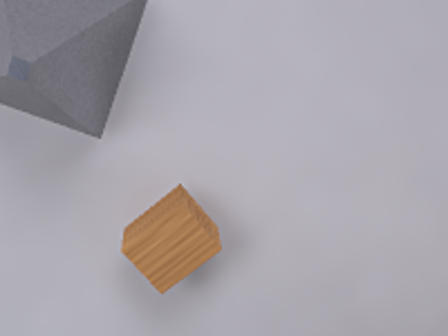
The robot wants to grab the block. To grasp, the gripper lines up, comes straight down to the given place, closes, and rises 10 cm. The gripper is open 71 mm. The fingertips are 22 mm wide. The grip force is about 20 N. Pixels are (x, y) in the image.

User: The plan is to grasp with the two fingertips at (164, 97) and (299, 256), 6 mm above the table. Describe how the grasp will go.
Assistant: The fingers miss it, and close on air.
